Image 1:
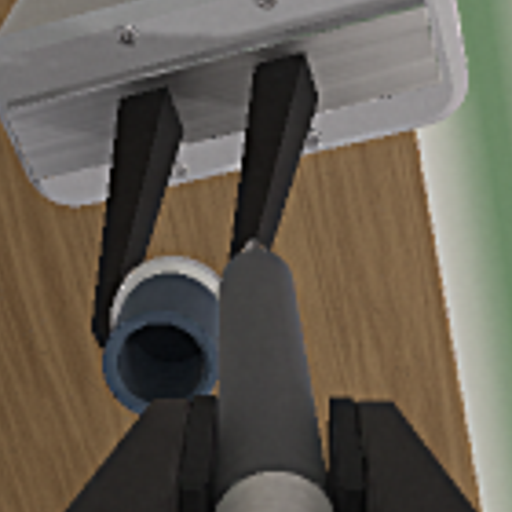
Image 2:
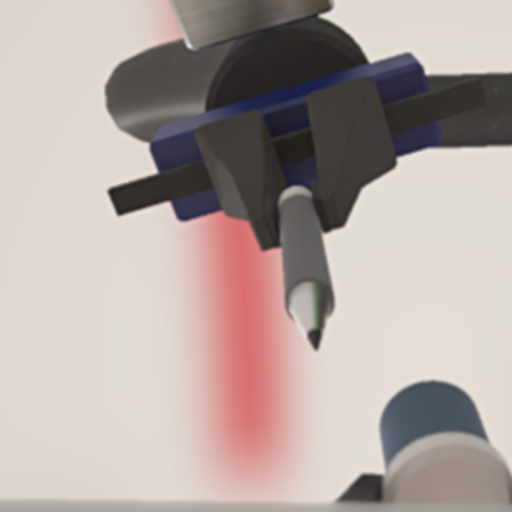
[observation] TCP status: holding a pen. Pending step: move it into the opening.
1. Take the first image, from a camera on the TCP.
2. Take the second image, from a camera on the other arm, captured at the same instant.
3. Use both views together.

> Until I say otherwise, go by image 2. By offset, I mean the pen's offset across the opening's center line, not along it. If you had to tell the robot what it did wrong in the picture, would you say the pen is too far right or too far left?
I'd say it's too far left.
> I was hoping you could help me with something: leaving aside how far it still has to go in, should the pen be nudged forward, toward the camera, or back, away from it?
back
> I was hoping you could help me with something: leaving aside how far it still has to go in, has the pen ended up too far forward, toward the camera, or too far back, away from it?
forward
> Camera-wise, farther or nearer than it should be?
Nearer
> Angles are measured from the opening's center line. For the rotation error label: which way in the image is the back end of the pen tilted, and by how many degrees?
Left, 2°
